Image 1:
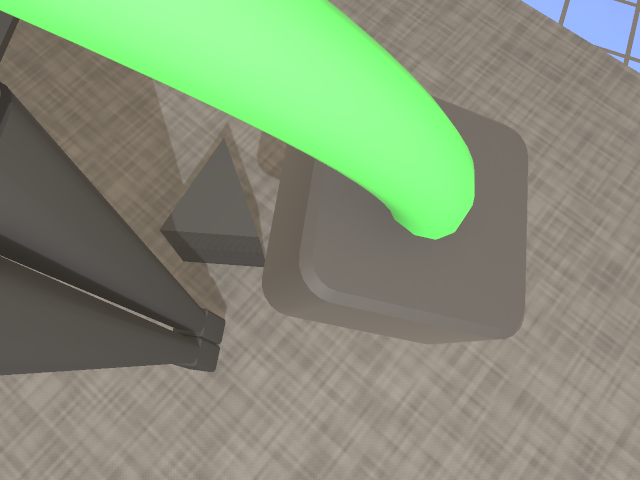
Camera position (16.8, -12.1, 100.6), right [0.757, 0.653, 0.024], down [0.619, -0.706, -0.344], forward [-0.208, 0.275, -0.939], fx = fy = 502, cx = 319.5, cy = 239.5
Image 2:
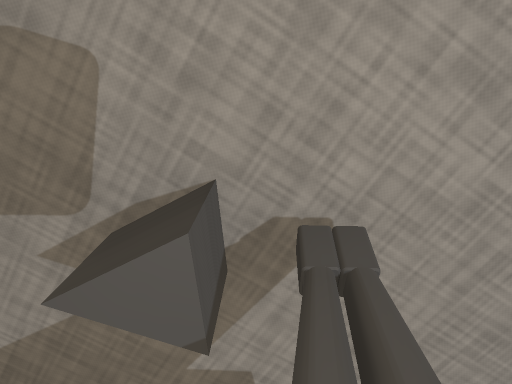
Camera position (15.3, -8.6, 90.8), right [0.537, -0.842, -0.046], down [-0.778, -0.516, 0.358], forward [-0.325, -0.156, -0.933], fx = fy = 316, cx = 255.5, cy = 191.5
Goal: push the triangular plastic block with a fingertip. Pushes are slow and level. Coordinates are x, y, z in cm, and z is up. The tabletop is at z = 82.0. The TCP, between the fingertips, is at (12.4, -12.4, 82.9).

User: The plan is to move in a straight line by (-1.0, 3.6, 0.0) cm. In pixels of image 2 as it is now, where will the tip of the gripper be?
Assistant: (200, 202)

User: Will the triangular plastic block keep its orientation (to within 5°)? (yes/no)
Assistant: no
